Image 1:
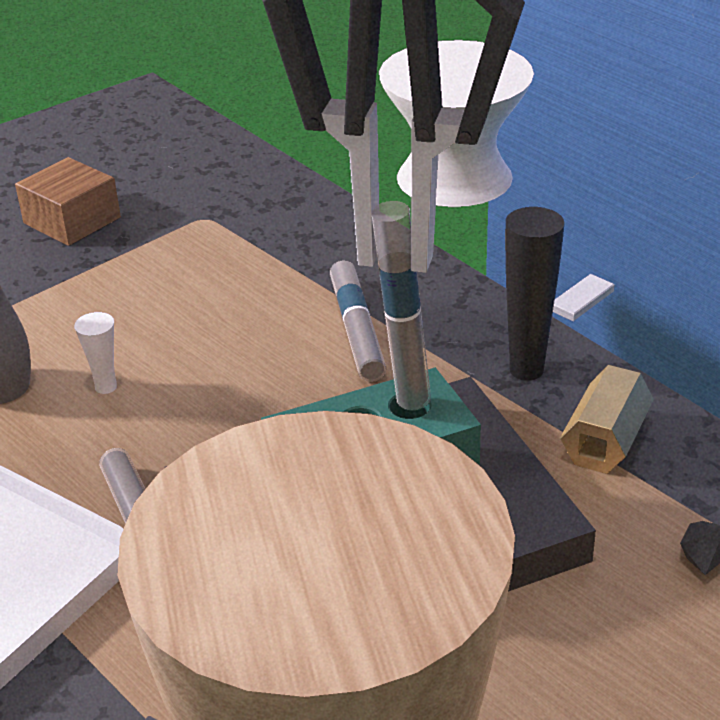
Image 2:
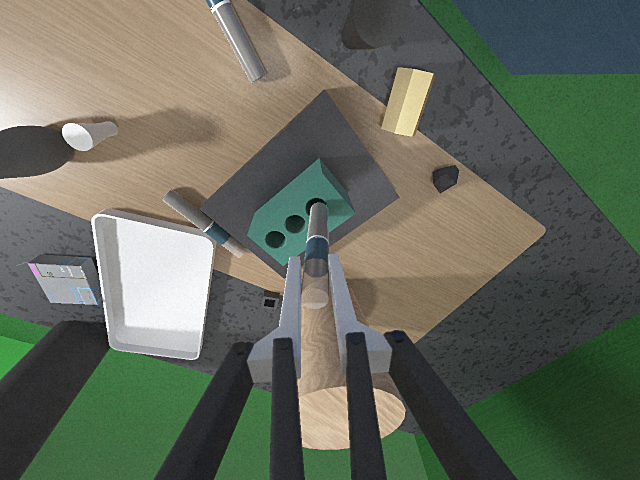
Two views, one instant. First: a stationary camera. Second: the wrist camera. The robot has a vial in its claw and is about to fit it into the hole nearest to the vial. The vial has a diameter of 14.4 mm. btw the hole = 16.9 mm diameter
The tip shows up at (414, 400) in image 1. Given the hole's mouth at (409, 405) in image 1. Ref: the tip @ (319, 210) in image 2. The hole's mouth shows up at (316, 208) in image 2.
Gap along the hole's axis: 0.0032 m
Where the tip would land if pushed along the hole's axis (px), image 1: (414, 406)
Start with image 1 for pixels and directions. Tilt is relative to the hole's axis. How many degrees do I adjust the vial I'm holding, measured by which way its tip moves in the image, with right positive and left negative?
-5°
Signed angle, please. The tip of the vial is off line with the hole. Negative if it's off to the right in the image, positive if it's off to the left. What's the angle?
-5°
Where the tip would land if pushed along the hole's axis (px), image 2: (319, 208)
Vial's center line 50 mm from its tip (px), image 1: (402, 303)
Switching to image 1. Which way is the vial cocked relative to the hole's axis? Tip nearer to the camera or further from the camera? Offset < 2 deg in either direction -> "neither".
neither
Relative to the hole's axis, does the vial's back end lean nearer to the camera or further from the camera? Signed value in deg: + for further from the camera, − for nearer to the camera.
-1
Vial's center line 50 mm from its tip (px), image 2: (317, 247)
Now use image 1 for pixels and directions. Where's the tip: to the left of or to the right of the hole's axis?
Right
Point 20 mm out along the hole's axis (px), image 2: (317, 219)
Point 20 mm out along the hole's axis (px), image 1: (409, 367)
